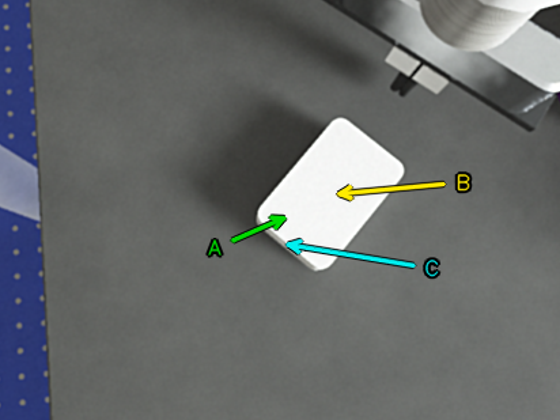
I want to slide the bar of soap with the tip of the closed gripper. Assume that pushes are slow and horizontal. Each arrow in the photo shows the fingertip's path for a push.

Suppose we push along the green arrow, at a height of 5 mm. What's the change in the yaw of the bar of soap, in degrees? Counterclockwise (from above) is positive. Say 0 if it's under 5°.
0

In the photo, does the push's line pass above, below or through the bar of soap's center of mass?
Through it

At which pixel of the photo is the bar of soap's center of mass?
(327, 195)

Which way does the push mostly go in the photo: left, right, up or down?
right

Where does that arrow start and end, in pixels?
From (233, 240) to (283, 218)
